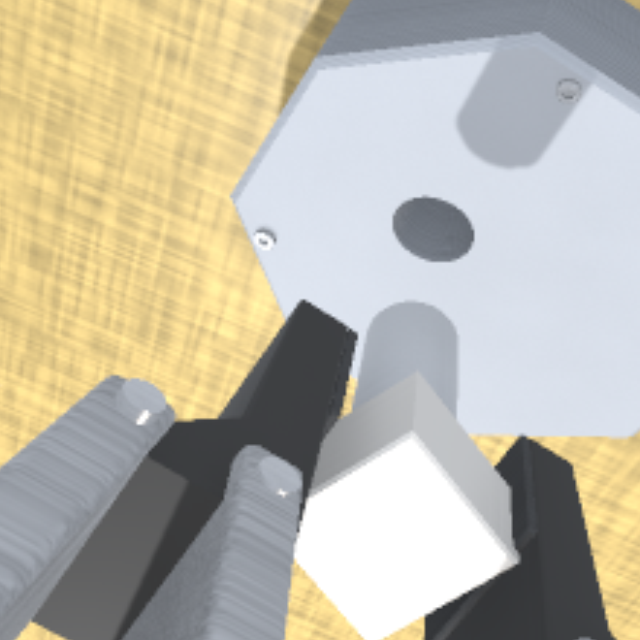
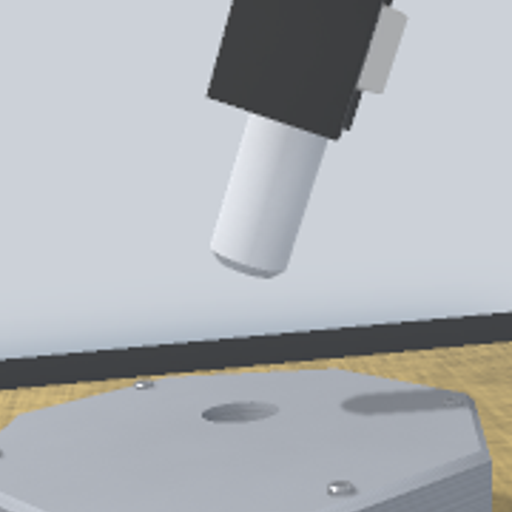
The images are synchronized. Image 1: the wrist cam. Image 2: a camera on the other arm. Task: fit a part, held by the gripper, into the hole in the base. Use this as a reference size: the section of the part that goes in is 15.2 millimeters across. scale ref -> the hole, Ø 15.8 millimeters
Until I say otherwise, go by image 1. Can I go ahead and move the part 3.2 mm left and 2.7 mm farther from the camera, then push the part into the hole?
No. Tilt the part's back end 6° left and 21° farther from the camera, pivoting on its tip. Then make that move, and push it straight in.
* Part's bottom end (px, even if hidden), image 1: (412, 337)
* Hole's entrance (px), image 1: (432, 230)
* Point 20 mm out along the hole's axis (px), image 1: (405, 303)
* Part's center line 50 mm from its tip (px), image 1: (391, 532)
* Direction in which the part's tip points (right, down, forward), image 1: [0.02, -0.32, 0.95]
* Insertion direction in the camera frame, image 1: [0.23, -0.58, 0.78]
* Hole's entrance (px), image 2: (240, 412)
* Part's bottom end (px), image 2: (245, 268)
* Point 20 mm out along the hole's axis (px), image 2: (232, 313)
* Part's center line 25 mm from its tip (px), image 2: (285, 139)
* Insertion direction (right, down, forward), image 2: [0.08, 0.95, 0.30]
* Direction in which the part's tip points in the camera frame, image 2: [-0.30, 0.90, 0.33]
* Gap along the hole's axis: 29.1 mm
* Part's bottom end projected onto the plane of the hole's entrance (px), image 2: (256, 414)
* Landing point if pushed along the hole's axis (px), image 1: (452, 226)
